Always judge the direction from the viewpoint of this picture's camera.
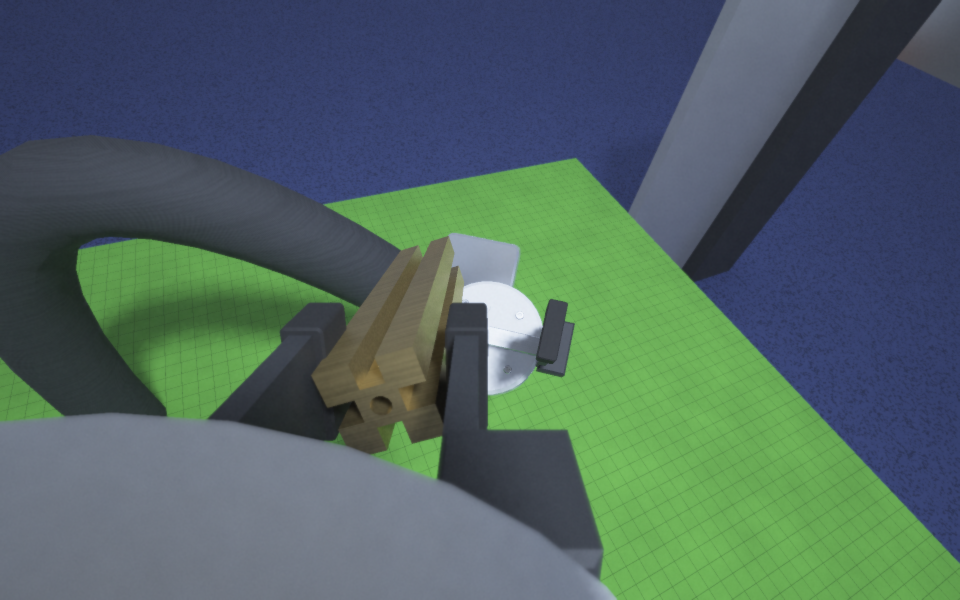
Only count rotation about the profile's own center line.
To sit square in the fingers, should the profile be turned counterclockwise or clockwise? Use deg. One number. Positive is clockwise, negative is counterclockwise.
17
